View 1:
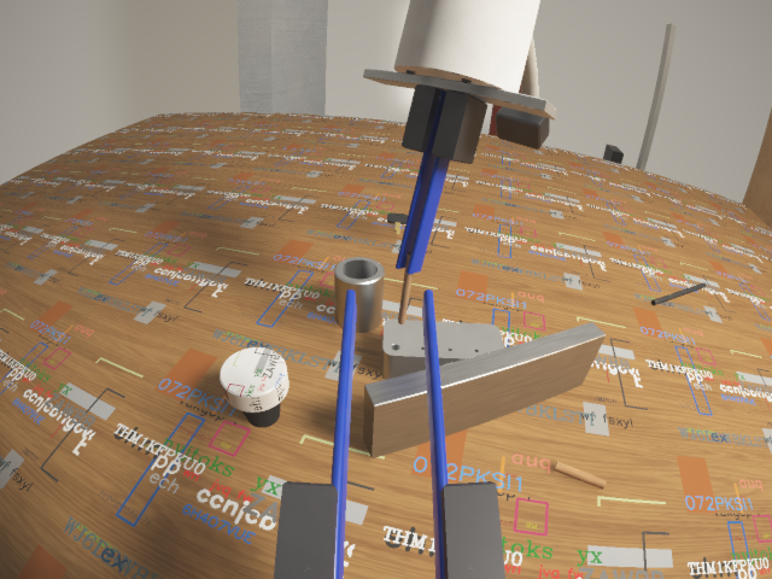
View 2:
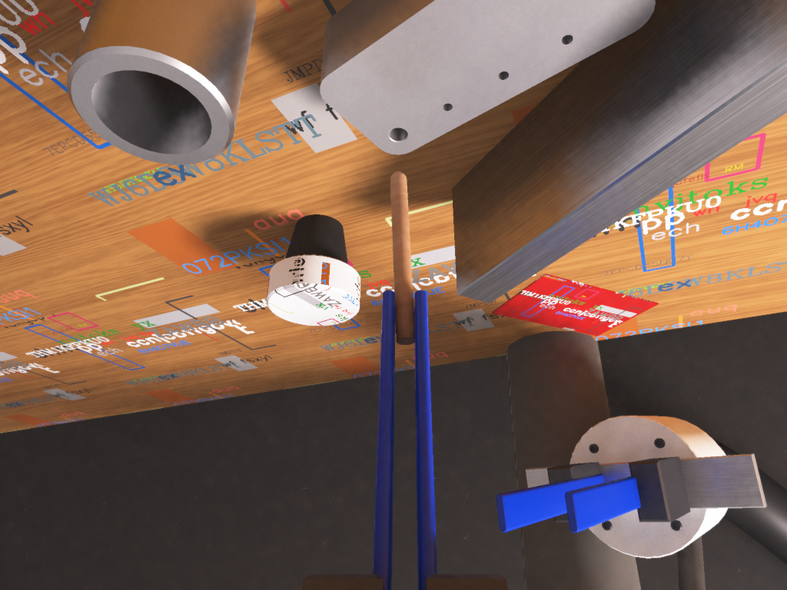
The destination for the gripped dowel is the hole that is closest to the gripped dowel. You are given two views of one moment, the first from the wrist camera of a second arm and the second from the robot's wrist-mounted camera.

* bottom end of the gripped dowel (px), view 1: [401, 323]
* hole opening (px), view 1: [395, 347]
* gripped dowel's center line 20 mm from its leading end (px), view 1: [404, 299]
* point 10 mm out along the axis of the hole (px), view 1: [396, 336]
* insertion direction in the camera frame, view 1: [-0.06, 0.81, 0.58]
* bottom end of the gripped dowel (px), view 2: [398, 173]
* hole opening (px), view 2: [398, 135]
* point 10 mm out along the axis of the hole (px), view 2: [398, 159]
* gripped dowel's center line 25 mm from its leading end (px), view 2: [401, 243]
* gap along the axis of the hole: 19.1 mm
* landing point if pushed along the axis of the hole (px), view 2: [398, 126]
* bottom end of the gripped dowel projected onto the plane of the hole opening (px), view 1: [399, 344]

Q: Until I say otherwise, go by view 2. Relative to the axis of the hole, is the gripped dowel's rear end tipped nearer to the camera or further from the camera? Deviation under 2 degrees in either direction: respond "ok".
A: ok

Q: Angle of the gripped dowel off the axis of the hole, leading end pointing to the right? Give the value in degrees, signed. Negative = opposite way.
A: -2

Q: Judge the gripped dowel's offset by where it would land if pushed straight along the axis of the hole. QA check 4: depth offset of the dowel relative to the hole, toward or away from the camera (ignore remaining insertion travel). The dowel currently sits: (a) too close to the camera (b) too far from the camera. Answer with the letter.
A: a

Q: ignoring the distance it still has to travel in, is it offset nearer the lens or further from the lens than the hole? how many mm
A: nearer the lens, 3.8 mm
